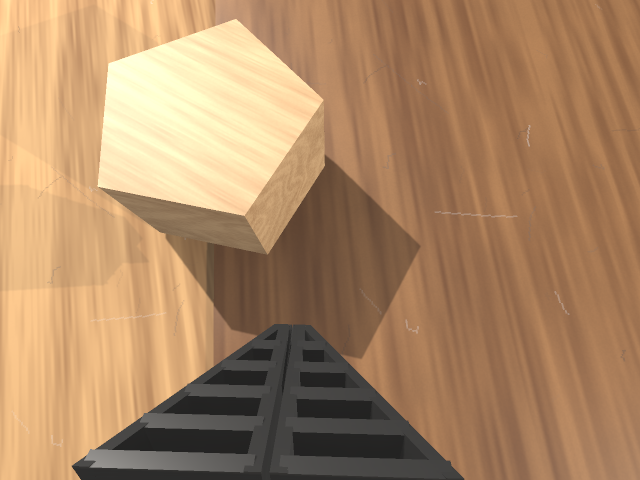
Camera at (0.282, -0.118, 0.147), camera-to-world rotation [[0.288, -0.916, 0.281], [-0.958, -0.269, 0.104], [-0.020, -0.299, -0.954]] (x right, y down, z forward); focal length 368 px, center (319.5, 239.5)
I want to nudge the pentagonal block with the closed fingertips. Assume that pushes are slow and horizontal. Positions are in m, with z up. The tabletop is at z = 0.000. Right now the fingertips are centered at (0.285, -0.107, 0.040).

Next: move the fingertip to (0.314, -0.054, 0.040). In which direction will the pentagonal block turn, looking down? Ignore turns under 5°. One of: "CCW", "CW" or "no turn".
CW

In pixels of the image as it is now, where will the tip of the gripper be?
(165, 195)

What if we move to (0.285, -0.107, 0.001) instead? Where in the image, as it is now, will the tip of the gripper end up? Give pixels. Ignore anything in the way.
(301, 338)

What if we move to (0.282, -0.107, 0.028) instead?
(293, 341)

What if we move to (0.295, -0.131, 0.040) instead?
(385, 321)

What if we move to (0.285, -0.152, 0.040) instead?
(450, 381)

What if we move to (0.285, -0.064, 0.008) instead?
(194, 304)

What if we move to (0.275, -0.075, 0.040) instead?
(176, 333)
